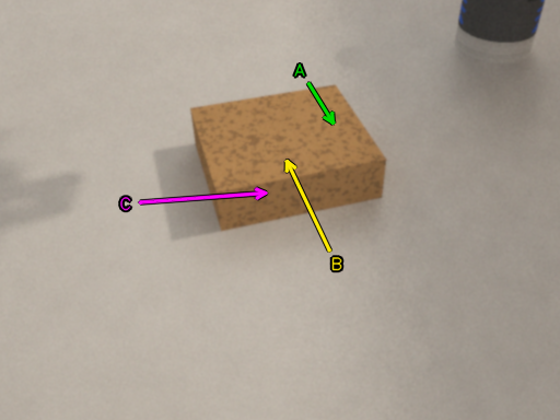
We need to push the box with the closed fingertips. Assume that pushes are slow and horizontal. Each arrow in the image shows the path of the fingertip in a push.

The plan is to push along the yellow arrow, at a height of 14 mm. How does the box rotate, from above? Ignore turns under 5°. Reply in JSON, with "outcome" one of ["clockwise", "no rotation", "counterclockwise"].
{"outcome": "no rotation"}
